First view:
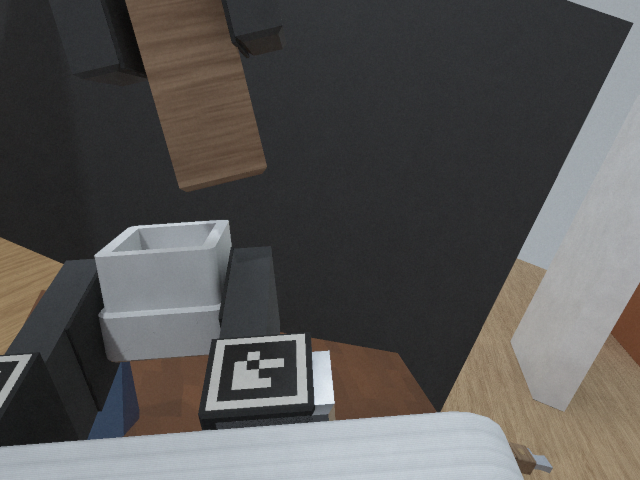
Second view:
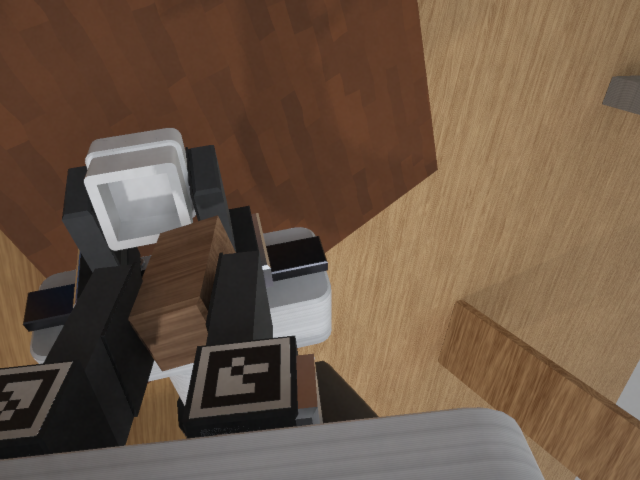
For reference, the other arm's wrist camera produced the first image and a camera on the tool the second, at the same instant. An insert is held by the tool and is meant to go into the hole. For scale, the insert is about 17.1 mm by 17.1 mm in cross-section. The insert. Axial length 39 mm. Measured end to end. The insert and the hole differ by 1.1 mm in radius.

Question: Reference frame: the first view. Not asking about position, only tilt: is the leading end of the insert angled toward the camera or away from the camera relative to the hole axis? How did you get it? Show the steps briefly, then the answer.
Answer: If it were straight, the insert would be seen about 81° from end-on
It's seen about 85° from end-on
Its back end leans 85 - 81 = 4° away from the camera, so its leading end points toward the camera
Final answer: toward
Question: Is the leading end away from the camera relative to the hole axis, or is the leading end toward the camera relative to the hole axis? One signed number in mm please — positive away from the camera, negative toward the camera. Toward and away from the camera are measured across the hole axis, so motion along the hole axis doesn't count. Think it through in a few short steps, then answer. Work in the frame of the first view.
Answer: The first view: leading end at [222, 180], hole at [167, 236]
The second view: leading end at [202, 247], hole at [141, 208]
Let g be the gap along the axis, d the offset away from the first view's camera, and s the offset to the right in the first view
s ≈ 13.3 mm
In the first view it looks 10.0 mm out along the axis: 0.97 g + 0.25 d - 0.01 s = 10.0
In the second view it looks 8.7 mm out along the axis: 0.49 g - 0.72 d - 0.49 s = 8.7
Solving: g = 13.5 mm, d = -11.9 mm
Final answer: -11.9
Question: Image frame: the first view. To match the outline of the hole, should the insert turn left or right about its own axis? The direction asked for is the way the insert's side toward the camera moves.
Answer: left
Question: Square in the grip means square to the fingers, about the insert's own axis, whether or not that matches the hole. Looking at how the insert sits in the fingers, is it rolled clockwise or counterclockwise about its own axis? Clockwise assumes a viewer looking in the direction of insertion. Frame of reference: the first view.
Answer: counterclockwise
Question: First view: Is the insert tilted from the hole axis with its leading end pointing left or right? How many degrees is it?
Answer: right, 8°
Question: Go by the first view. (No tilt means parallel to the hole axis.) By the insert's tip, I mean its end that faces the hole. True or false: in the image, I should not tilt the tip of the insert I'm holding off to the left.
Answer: False
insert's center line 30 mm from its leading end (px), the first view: [182, 30]
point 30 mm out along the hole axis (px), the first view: [147, 102]
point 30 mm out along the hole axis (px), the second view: [133, 267]
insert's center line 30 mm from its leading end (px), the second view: [185, 314]
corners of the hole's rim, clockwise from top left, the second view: [96, 184], [166, 172], [182, 229], [117, 241]
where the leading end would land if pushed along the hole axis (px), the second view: [200, 222]
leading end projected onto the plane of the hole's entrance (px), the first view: [230, 242]
